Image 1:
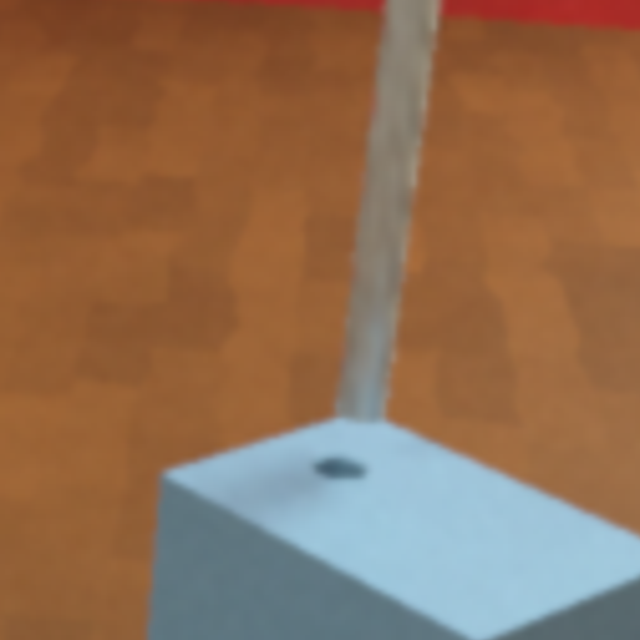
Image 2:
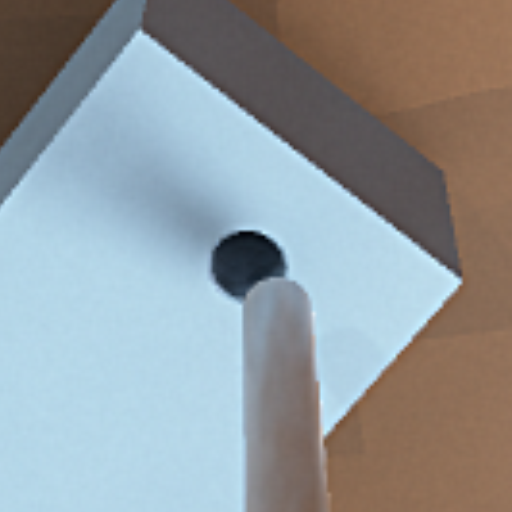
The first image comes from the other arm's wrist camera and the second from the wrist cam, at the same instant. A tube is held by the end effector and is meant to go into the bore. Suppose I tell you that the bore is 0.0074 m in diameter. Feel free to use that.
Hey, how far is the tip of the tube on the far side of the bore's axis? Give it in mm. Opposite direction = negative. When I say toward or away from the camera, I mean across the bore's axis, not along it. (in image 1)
3
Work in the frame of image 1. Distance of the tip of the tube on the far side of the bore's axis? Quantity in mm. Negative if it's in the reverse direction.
3
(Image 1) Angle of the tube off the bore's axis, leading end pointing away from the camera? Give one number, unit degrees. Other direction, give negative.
-1
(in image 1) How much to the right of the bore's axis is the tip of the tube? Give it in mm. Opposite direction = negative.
2
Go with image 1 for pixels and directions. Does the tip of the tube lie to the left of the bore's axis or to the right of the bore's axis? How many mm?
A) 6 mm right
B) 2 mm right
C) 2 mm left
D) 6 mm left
B
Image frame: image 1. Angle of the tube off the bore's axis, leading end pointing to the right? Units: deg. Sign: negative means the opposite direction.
0
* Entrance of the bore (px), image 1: (340, 467)
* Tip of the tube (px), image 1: (360, 413)
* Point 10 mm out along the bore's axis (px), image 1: (348, 403)
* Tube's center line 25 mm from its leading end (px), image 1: (381, 247)
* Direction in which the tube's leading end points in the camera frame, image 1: [-0.04, 0.92, 0.39]
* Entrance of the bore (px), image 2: (247, 266)
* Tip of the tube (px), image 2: (277, 310)
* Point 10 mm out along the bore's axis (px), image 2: (245, 303)
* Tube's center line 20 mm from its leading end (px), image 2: (281, 392)
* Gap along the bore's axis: 7 mm
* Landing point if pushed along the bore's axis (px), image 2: (277, 282)
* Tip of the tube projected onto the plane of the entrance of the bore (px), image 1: (354, 460)
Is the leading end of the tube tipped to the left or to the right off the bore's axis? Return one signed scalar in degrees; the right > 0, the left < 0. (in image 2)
-1
